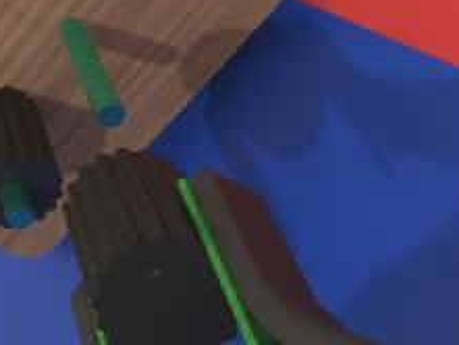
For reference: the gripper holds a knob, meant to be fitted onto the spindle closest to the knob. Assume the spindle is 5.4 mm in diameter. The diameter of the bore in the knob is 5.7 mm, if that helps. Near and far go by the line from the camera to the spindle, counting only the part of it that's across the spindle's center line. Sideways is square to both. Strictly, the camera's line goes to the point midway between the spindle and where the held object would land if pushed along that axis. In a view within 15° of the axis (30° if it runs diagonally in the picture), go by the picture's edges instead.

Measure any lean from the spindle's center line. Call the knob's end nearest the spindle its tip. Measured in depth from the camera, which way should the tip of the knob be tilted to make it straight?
Toward the camera

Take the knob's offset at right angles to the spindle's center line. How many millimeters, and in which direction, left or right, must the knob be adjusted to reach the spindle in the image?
3.2 mm, right

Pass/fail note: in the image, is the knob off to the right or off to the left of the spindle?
Off to the left

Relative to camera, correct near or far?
Far

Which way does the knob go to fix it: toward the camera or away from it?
Away from the camera, 4.6 mm.

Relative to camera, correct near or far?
Far
